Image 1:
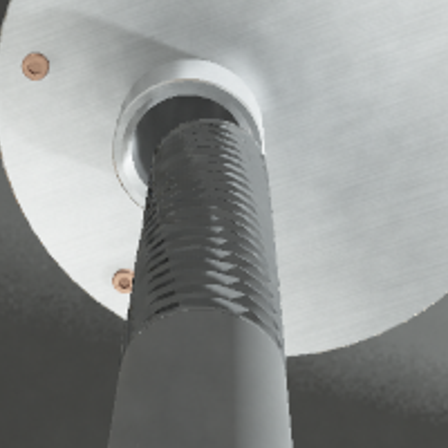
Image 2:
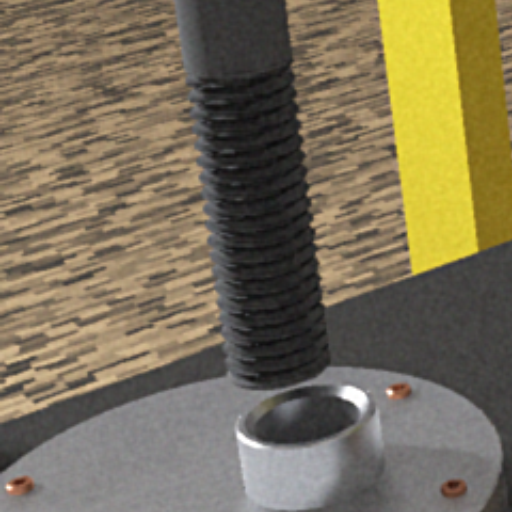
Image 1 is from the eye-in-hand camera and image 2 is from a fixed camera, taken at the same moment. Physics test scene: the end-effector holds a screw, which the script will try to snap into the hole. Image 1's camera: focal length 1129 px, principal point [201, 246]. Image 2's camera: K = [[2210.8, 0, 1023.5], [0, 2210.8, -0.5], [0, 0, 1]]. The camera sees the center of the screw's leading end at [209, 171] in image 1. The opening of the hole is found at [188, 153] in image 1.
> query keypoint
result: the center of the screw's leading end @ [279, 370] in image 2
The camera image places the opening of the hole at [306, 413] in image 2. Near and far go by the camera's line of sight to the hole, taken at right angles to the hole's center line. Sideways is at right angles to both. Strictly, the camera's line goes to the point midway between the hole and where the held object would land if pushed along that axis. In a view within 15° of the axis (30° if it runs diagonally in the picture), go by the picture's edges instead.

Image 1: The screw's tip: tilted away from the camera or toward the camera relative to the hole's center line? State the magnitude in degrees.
toward, 3°
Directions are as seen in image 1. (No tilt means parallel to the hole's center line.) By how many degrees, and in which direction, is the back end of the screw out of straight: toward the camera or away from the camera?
3°, away from the camera
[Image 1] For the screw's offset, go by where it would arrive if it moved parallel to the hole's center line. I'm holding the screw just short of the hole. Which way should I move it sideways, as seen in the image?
Left.
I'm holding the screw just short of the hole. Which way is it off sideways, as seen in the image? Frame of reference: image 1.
Right.
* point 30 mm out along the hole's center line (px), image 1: [182, 216]
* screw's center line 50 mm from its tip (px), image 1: [204, 322]
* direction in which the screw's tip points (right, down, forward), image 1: [0.02, -0.44, 0.90]
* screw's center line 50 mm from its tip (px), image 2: [247, 127]
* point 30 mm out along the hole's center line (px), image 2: [286, 275]
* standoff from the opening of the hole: 10 mm
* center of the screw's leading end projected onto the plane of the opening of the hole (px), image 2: [286, 415]
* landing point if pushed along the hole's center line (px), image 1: [209, 152]
